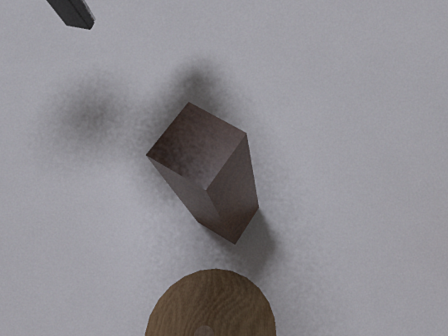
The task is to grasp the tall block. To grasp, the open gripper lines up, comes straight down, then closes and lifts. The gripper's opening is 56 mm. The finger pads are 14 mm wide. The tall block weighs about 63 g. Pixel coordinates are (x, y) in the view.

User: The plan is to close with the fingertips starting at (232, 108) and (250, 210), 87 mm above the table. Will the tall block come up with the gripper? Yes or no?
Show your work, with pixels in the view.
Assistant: Way in: clear.
The fingers overlap it by 21 mm from their tips.
They meet a corner or a slope.
That's too steep for friction to hold.
Answer: No
